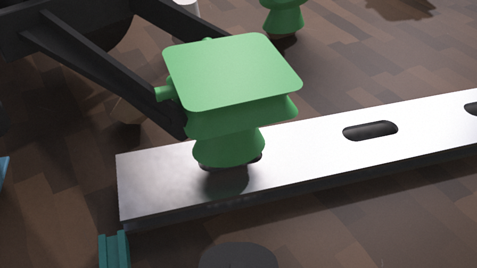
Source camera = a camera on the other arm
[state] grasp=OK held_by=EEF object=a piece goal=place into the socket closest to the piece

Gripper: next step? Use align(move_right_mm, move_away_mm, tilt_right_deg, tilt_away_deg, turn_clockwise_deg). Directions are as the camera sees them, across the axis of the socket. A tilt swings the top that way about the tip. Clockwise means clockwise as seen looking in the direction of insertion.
align(0.7, 2.2, 0, 0, 4)

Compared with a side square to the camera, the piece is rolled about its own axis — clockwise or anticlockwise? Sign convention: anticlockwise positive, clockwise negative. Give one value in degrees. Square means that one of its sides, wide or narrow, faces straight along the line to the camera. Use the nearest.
19

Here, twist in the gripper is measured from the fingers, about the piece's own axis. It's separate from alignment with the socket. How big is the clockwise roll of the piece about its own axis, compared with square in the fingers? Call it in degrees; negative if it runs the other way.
26

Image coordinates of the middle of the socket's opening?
(230, 158)

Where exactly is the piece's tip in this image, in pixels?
(229, 158)

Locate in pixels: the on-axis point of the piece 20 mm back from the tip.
(229, 125)

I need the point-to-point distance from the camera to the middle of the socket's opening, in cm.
17.1 cm

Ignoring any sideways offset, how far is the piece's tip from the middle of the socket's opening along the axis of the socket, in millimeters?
2.2 mm

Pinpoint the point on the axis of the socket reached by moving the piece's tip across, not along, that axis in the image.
(230, 154)

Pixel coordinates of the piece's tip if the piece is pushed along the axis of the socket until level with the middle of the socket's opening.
(229, 161)

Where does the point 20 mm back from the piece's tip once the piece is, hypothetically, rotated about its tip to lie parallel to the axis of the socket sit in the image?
(229, 125)

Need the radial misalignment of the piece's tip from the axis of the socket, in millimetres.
2.3 mm
